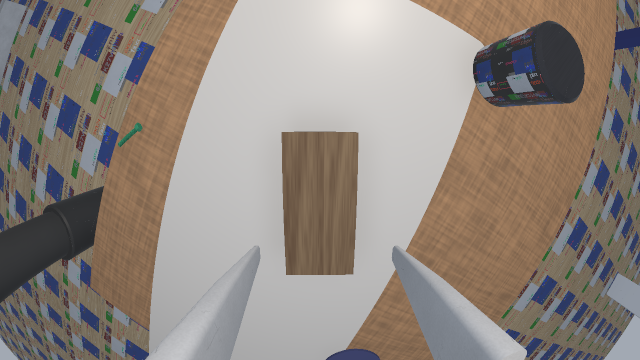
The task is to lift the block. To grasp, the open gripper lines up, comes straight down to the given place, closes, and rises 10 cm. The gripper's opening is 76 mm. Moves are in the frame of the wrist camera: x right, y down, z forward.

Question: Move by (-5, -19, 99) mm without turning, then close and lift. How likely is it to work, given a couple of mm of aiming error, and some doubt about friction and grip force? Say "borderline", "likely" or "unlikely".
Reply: likely
